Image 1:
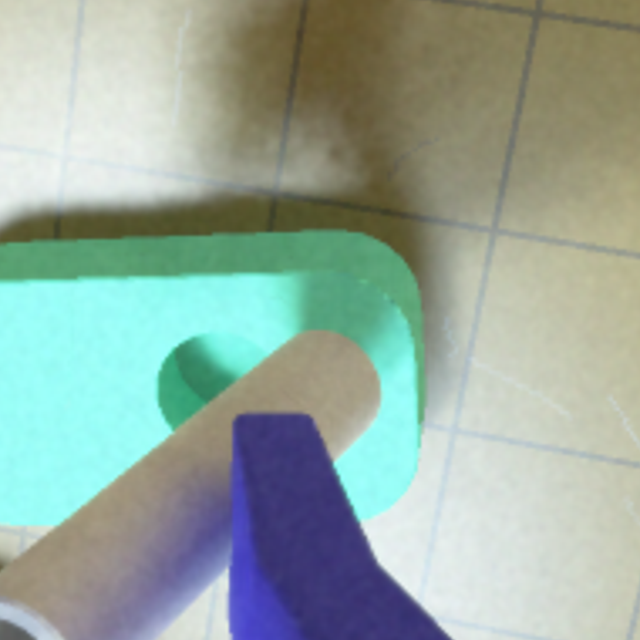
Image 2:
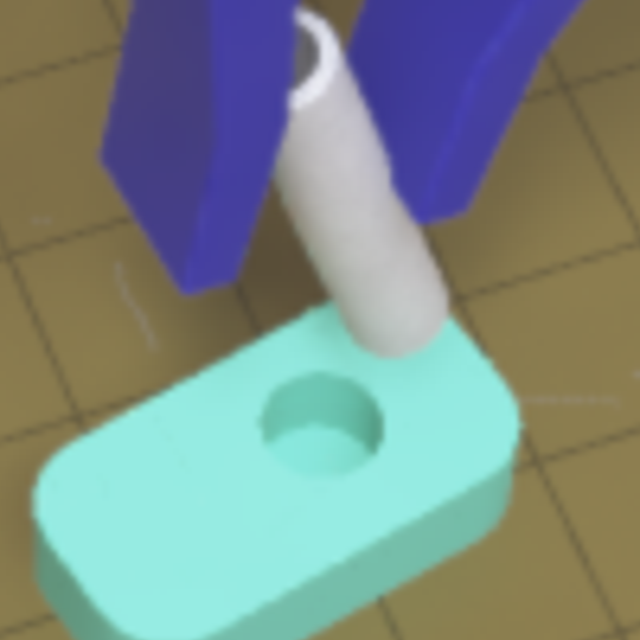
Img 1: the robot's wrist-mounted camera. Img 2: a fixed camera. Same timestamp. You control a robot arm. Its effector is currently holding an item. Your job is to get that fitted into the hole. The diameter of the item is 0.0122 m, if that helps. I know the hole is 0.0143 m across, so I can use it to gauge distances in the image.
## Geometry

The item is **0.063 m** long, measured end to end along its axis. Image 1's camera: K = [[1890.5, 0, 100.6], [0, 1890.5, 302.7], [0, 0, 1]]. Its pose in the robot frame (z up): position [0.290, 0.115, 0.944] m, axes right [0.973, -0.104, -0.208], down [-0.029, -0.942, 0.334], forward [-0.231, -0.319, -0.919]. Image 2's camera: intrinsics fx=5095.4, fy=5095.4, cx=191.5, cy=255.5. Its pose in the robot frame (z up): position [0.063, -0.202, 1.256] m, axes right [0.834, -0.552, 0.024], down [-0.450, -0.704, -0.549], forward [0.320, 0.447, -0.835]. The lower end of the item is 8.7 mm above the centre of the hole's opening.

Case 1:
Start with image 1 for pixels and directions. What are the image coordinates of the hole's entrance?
(220, 393)
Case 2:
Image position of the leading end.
(325, 386)
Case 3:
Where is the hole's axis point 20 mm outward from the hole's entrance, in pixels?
(190, 469)
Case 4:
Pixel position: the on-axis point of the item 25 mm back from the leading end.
(222, 478)
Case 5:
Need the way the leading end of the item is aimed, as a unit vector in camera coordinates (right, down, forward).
[0.47, -0.30, 0.83]
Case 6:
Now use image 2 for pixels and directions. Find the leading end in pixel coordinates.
(395, 309)
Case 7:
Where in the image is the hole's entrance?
(322, 424)
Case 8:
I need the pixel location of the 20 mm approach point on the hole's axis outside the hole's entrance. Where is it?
(330, 331)
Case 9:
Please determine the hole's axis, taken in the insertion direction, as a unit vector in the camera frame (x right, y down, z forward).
[-0.02, 0.55, 0.84]
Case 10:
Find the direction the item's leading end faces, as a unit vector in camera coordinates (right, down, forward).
[0.23, 0.42, 0.88]
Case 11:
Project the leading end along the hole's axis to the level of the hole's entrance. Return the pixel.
(391, 349)
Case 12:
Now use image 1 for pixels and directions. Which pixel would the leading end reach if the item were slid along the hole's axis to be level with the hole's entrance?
(333, 356)
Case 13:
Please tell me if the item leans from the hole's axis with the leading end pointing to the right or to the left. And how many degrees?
right, 16 degrees
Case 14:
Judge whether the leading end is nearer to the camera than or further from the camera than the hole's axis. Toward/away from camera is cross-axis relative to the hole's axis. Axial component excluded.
nearer
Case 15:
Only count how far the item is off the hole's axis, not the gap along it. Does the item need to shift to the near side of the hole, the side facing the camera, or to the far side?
far
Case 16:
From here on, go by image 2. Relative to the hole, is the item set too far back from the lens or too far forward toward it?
Too far back from the lens, 11 mm.
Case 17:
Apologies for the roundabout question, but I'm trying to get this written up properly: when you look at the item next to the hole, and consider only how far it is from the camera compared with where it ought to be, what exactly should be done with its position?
Move it closer to the camera
